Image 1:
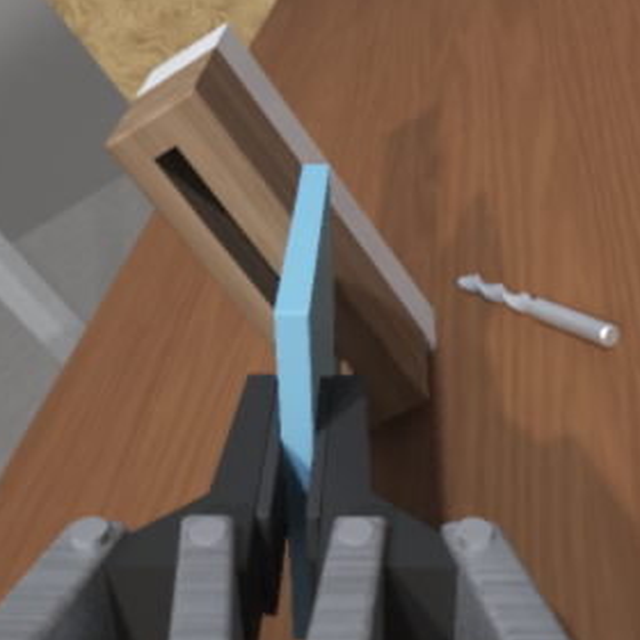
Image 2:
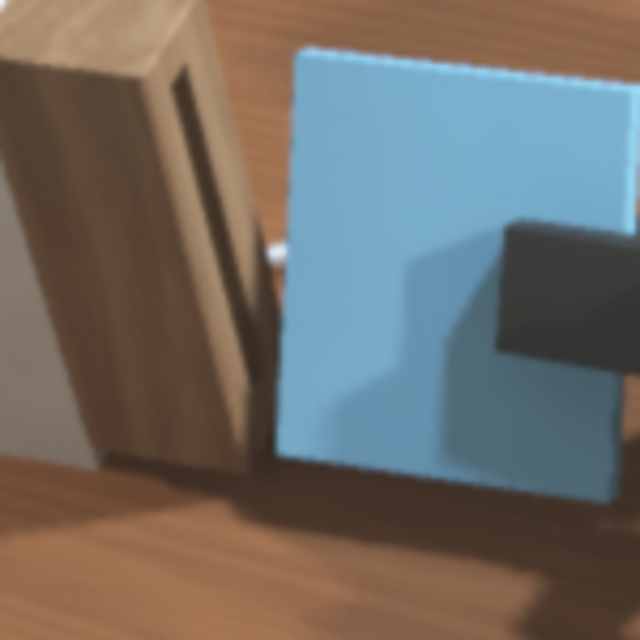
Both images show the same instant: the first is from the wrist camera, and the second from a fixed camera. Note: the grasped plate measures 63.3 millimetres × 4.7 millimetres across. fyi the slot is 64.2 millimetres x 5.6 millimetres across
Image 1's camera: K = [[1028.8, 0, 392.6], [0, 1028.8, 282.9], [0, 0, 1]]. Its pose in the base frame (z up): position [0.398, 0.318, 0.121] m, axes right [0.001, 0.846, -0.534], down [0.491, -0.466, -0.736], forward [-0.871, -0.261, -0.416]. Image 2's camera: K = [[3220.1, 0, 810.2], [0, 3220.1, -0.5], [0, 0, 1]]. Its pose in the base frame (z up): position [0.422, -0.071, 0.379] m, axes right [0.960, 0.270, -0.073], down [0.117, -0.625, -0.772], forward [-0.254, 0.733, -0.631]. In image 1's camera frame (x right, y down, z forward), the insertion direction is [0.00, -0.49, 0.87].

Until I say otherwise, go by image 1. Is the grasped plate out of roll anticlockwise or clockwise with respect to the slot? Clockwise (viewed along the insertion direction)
clockwise

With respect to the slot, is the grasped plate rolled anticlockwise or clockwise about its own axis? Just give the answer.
clockwise

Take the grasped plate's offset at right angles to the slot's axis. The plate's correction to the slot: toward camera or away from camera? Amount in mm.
Toward camera, 1.9 mm.

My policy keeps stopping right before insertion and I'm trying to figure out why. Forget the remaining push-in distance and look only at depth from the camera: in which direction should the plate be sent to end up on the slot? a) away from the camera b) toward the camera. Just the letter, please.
b

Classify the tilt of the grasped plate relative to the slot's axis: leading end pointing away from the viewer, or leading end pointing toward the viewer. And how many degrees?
1° away

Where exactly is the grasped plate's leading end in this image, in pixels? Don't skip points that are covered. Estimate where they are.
(321, 312)

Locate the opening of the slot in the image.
(263, 277)

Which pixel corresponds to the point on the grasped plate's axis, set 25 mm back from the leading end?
(313, 382)

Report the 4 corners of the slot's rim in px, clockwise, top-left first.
(152, 159), (176, 145), (361, 381), (340, 392)

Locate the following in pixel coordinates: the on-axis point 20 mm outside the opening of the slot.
(251, 329)

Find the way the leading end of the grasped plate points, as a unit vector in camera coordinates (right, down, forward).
[0.00, -0.48, 0.88]

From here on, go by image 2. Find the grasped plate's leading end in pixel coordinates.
(291, 252)

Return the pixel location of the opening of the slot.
(219, 233)

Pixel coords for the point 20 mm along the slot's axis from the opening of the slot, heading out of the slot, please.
(341, 251)

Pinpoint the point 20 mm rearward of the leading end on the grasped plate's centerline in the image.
(411, 267)

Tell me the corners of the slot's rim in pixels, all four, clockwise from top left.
(185, 61), (264, 368), (250, 393), (170, 86)

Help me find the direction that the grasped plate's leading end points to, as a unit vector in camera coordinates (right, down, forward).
[-0.96, -0.10, 0.25]

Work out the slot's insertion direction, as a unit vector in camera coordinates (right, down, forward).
[-0.96, -0.12, 0.25]

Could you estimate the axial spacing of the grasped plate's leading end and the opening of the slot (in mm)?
6.7

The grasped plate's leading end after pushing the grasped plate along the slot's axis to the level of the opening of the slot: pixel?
(252, 246)

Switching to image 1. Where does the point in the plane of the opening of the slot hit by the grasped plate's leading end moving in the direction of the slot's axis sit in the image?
(323, 295)

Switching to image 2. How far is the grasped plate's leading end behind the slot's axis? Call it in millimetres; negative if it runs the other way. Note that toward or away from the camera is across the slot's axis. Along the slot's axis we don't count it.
+12.6

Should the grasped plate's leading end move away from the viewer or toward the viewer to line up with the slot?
toward
